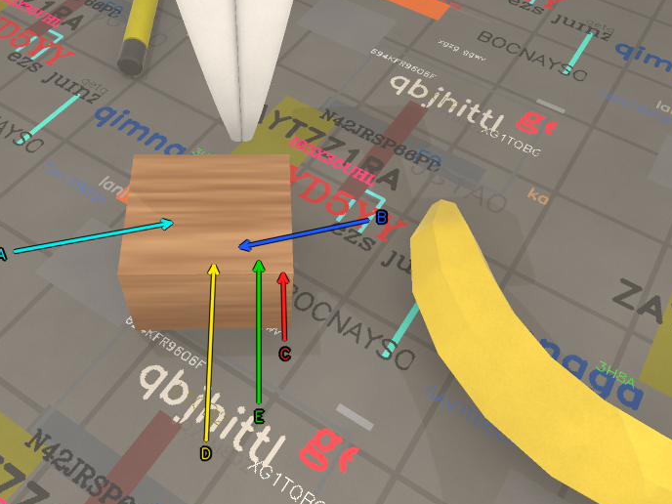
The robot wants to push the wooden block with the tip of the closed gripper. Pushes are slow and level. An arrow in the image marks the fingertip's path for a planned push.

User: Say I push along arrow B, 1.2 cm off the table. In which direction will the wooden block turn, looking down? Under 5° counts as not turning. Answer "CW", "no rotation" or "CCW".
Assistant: no rotation
